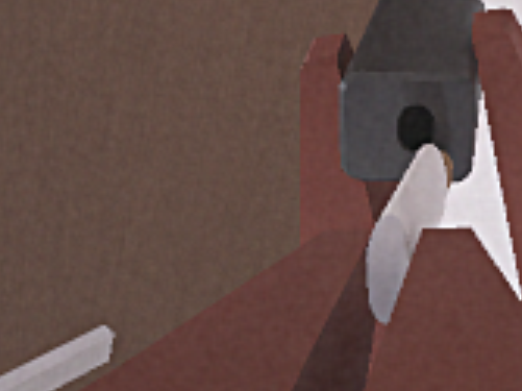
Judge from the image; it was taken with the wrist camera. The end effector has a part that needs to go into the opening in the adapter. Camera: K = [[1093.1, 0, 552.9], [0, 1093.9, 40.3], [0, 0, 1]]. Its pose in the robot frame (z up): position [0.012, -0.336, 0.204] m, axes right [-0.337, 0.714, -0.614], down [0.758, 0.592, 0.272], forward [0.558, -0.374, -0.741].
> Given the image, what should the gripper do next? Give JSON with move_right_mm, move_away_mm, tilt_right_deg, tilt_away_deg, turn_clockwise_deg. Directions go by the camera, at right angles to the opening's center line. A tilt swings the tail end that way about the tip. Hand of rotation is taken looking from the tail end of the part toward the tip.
{"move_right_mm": -4.1, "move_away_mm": -4.4, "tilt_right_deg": 6, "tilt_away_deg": 3, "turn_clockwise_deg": -2}
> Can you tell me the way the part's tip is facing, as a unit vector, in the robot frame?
[0.34, -0.45, -0.83]
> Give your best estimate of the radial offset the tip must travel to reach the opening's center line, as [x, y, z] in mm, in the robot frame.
[-3.7, -4.4, 1.8]
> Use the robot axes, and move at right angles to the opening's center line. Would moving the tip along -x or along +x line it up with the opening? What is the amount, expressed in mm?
-x, 3.7 mm
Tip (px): x=437, y=171
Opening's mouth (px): x=416, y=129
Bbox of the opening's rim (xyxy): [399, 107, 433, 151]
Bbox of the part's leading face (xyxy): [422, 149, 452, 192]
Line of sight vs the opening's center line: 24 deg
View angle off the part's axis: 23 deg
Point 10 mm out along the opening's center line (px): x=408, y=159
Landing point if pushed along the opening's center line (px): x=439, y=163
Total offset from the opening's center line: 6.0 mm
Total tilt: 7 deg
